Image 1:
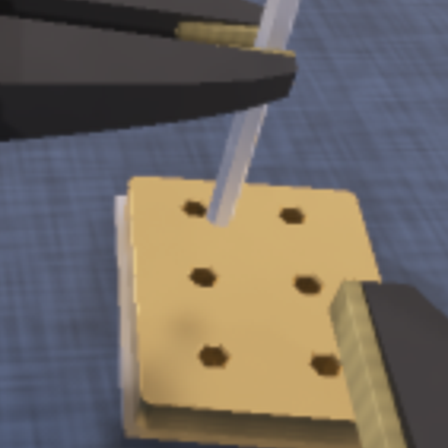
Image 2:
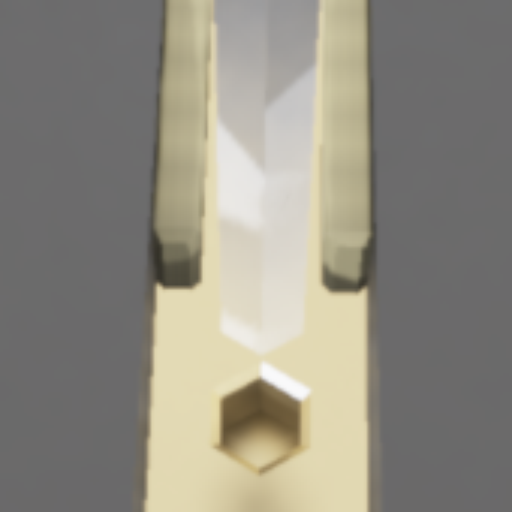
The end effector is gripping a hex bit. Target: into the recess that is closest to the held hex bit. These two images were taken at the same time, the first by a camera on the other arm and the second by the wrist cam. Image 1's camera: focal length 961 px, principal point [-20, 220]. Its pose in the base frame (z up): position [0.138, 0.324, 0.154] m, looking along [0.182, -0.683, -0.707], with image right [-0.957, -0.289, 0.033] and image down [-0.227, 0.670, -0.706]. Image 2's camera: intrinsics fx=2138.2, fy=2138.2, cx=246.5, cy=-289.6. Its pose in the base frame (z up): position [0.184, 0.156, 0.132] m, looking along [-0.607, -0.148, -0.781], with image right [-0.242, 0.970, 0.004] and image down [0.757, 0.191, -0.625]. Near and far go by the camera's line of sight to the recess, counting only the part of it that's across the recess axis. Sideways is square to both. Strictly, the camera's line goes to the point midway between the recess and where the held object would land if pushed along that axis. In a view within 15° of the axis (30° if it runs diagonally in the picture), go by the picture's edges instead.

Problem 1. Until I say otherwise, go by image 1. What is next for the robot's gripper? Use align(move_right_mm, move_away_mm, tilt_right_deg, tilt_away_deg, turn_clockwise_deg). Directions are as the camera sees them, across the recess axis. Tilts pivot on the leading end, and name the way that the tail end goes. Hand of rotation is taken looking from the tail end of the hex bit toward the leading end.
align(0.2, 0.0, 0, 0, 0)
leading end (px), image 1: [218, 219]
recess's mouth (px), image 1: [203, 275]
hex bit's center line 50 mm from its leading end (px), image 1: [268, 53]
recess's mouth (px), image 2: [260, 418]
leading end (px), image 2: [262, 312]
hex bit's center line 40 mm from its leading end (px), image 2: [267, 22]
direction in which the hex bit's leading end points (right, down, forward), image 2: [0.00, 0.63, 0.78]
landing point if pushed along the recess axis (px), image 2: [259, 420]
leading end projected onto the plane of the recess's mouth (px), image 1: [202, 275]
